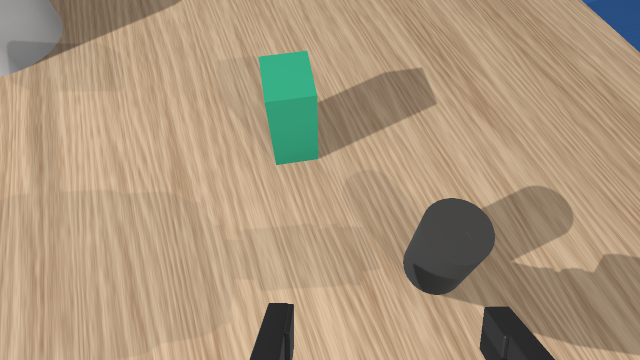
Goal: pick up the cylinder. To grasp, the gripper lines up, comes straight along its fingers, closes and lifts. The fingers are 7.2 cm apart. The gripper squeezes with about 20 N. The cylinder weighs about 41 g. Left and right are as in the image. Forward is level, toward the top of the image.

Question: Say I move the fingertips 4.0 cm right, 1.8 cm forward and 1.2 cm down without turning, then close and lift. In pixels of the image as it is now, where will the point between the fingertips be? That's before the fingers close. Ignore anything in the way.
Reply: (472, 287)

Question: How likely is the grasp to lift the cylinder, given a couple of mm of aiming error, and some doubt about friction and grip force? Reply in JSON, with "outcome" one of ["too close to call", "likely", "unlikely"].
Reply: {"outcome": "unlikely"}

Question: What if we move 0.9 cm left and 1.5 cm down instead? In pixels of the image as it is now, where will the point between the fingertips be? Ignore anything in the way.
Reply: (359, 333)

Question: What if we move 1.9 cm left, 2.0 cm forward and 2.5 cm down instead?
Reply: (336, 292)

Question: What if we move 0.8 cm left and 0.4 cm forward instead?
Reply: (366, 314)

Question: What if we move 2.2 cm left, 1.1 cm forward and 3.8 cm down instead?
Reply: (328, 317)

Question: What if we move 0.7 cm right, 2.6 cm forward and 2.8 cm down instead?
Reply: (390, 280)

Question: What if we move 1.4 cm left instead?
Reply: (350, 326)

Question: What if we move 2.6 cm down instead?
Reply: (379, 338)
